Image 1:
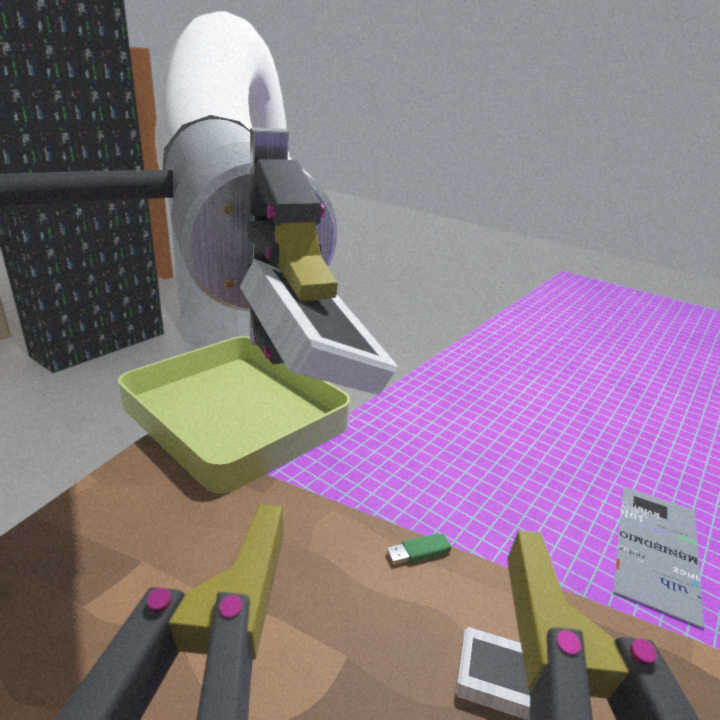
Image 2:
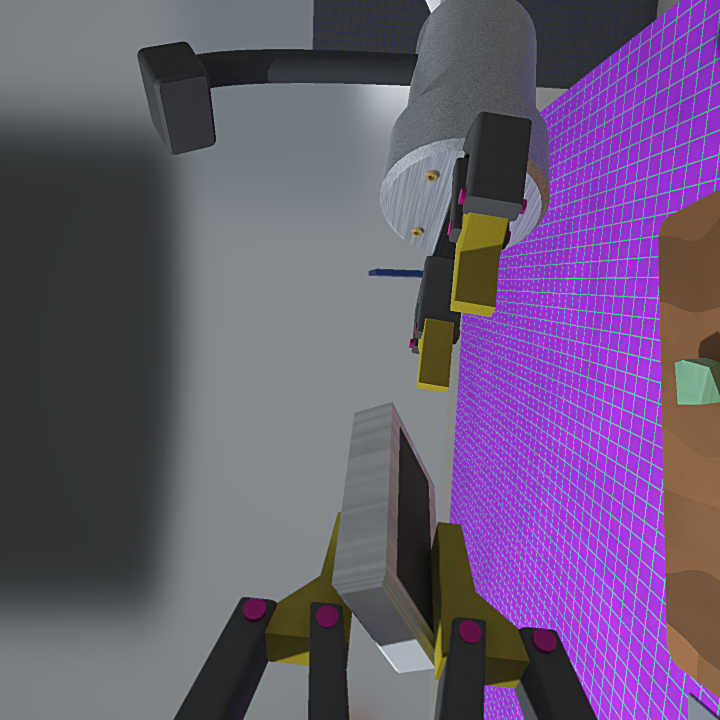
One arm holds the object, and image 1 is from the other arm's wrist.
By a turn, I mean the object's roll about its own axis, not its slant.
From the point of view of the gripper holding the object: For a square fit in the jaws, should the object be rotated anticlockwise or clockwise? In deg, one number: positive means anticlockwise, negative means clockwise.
-26.9
